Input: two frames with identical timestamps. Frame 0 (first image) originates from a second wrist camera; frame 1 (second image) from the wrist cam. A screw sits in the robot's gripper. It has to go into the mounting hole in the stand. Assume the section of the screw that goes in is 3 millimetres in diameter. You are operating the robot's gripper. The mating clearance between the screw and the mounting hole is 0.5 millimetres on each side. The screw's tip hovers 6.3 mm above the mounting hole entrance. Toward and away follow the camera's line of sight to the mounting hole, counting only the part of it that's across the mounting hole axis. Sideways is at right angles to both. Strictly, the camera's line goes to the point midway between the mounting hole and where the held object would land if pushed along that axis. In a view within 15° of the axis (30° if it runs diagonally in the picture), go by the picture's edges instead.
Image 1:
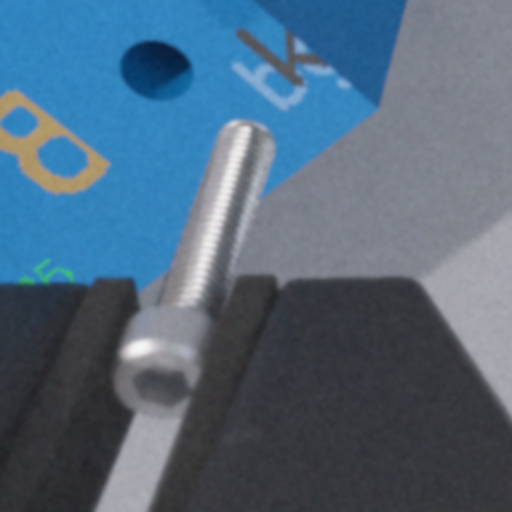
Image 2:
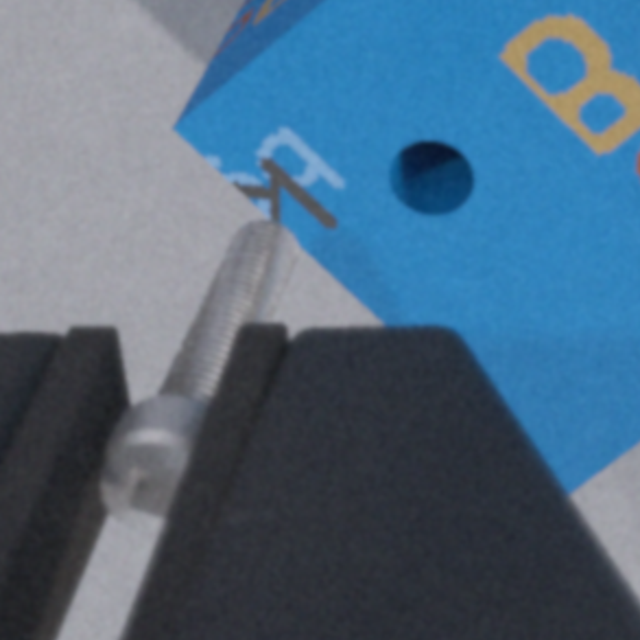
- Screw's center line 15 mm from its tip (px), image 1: (175, 347)
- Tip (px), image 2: (265, 247)
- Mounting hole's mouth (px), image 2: (431, 178)

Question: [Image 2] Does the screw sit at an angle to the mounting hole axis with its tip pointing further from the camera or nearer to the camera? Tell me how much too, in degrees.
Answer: Further, 1°
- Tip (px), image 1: (247, 141)
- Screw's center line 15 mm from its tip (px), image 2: (173, 451)
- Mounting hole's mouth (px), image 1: (156, 70)
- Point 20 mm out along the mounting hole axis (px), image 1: (42, 322)
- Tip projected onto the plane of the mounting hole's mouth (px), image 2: (297, 175)
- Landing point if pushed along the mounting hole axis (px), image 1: (272, 72)

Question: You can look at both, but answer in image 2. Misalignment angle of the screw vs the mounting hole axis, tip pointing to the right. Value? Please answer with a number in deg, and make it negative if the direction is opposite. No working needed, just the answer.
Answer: 0

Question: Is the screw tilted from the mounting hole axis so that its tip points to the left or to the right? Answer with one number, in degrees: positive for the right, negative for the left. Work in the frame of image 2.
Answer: 0

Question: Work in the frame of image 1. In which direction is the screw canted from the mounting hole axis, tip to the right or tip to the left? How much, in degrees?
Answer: 0°
